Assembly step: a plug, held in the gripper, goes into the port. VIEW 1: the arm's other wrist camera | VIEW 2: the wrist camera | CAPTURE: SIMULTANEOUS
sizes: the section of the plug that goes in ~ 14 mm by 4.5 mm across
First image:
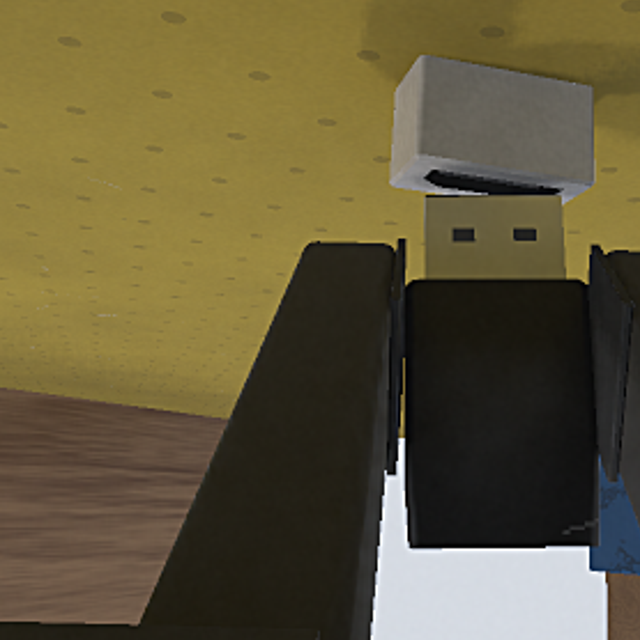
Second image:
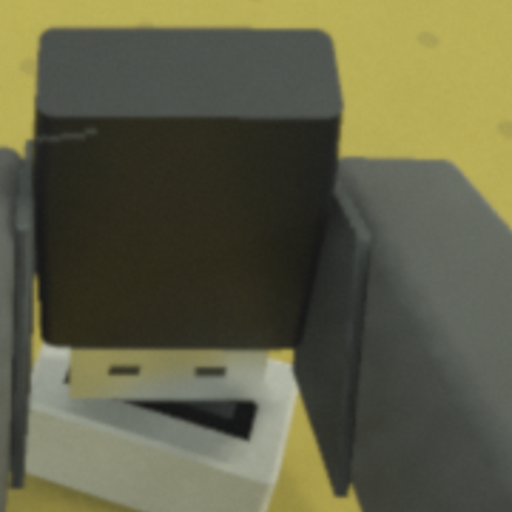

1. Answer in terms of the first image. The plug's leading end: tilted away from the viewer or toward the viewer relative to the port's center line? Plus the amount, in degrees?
Toward, 1°
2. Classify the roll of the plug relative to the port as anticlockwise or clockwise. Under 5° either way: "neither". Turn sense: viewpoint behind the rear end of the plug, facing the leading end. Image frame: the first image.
Anticlockwise
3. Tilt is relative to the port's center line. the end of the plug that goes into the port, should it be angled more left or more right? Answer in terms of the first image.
right
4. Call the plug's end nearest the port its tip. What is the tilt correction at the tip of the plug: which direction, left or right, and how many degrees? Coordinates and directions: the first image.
Right, 3°
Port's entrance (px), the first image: (490, 186)
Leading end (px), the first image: (491, 200)
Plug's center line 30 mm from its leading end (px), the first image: (500, 507)
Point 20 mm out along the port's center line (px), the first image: (485, 380)
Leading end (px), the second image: (164, 373)
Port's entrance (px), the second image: (163, 383)
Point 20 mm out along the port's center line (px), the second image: (192, 230)
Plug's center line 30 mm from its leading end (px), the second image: (184, 109)
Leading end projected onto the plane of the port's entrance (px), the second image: (162, 384)
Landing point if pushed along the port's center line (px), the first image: (491, 186)
